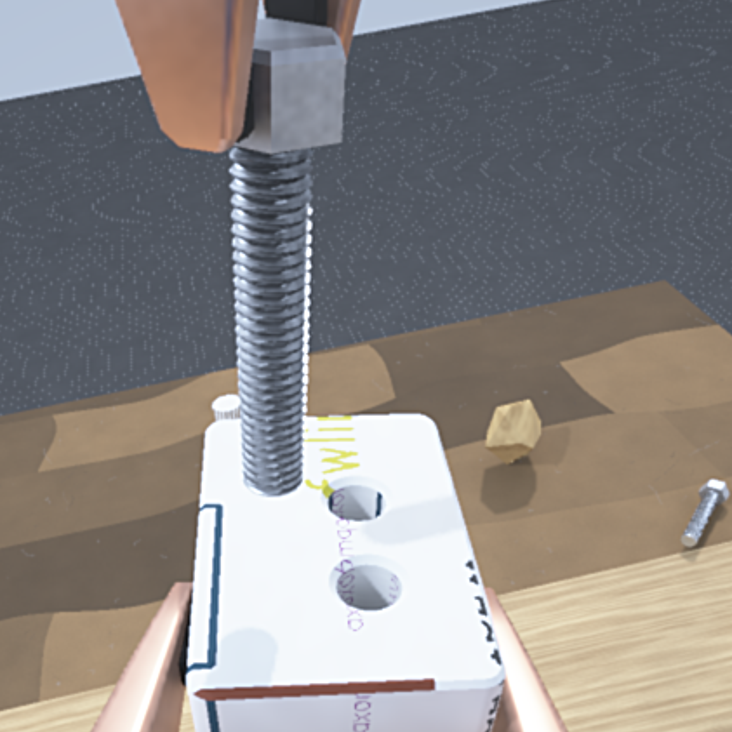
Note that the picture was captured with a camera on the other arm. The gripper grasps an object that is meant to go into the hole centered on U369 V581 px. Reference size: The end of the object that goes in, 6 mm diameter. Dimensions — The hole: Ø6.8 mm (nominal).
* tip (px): (273, 479)
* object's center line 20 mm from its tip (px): (271, 275)
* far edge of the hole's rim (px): (368, 559)
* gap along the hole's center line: 9.9 mm
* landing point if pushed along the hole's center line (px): (276, 555)
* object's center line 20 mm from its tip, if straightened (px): (263, 273)
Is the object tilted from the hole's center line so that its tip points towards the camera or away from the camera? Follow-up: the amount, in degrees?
away, 1 deg
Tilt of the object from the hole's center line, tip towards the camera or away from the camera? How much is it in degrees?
away, 1 deg
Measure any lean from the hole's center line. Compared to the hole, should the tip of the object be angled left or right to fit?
Right.
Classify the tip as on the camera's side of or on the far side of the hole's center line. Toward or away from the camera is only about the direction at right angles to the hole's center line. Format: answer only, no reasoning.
far side
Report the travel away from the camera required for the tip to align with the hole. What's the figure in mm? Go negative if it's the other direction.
-3.8
